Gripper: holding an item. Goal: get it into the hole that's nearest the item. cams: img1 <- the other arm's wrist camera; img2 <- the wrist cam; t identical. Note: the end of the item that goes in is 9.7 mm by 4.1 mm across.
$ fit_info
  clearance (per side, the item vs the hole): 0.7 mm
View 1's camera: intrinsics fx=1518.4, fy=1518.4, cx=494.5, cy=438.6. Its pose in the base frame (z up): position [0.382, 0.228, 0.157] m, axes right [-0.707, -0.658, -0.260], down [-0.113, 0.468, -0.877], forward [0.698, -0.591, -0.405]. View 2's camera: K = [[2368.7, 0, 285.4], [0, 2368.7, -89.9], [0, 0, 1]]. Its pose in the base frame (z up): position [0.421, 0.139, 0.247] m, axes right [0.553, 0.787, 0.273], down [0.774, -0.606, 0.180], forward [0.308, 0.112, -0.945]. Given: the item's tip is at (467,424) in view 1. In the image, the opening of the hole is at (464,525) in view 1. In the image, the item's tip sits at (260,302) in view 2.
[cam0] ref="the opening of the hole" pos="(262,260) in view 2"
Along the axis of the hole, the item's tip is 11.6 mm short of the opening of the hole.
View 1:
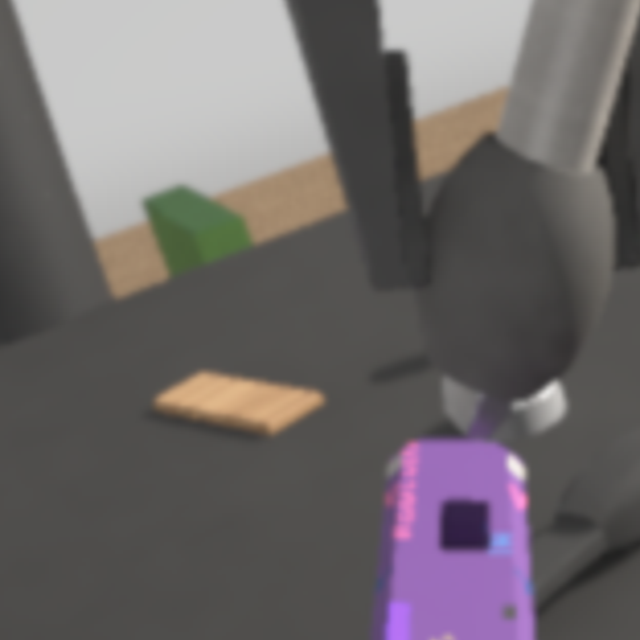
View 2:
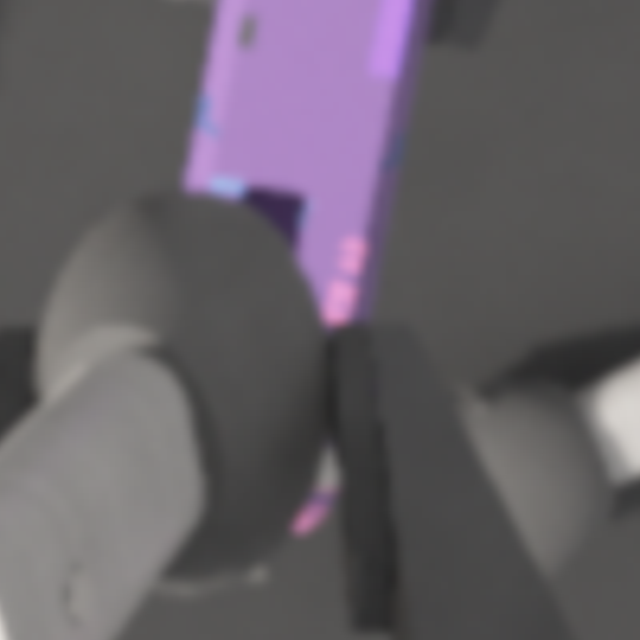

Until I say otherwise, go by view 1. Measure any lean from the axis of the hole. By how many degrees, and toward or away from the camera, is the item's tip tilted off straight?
5 degrees, toward the camera.
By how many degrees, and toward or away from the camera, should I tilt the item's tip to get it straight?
5 degrees, away from the camera.
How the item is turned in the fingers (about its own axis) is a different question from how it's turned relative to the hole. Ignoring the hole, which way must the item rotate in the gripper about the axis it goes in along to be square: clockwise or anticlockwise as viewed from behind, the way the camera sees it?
clockwise
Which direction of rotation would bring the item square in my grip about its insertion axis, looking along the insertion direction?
Clockwise
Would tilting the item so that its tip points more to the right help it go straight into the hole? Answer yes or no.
yes
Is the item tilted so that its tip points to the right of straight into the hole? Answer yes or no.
no
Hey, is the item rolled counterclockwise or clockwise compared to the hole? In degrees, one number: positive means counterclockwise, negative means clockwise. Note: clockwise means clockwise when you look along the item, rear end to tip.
21
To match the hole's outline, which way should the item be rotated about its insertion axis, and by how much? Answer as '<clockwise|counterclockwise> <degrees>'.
clockwise 21
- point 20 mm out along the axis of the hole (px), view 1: (468,346)
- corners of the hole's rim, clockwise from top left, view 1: (439,498), (490,499), (491,552), (437,551)
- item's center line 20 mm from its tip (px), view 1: (520,234)
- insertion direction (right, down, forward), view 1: [-0.03, 0.90, 0.44]
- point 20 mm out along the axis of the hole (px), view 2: (259,337)
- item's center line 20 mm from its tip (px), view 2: (174,402)
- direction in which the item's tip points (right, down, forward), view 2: [0.25, -0.15, 0.96]
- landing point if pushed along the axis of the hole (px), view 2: (262,260)
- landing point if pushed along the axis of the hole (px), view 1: (465,525)
